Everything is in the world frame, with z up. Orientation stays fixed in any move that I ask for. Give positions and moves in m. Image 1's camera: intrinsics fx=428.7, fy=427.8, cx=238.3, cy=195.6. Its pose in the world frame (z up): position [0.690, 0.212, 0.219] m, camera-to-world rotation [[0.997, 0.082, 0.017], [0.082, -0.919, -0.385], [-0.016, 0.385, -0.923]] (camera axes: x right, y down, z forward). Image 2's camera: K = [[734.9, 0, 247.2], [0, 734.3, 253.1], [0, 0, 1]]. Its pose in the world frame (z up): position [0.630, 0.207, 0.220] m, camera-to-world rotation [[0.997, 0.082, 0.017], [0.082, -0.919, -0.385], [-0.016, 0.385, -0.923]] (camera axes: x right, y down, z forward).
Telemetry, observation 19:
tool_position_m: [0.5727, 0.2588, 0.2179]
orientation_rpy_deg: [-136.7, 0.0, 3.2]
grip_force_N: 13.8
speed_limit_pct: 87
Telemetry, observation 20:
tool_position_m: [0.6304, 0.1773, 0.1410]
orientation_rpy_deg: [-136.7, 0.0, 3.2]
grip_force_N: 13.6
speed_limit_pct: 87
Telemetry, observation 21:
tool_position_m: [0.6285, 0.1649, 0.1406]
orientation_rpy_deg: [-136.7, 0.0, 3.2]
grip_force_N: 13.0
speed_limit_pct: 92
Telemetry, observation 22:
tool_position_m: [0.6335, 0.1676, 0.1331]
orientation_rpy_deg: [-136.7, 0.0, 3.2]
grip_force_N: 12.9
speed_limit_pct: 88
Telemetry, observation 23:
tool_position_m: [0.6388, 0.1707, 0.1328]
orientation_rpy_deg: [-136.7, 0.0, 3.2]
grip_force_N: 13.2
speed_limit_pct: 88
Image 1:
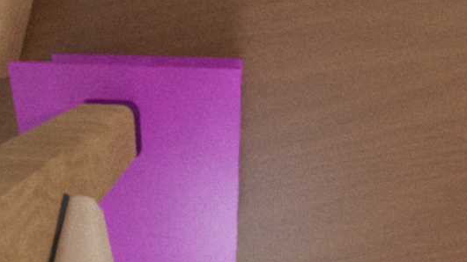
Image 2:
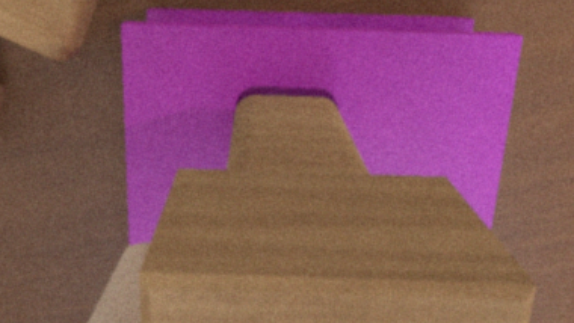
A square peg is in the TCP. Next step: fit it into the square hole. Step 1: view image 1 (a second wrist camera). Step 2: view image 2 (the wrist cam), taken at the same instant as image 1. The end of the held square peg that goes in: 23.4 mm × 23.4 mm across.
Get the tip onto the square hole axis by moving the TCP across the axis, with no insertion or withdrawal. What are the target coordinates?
[0.6388, 0.1707, 0.1328]

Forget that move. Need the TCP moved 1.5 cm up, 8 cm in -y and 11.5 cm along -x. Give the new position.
[0.5238, 0.0907, 0.1478]

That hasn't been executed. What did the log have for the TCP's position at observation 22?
[0.6335, 0.1676, 0.1331]
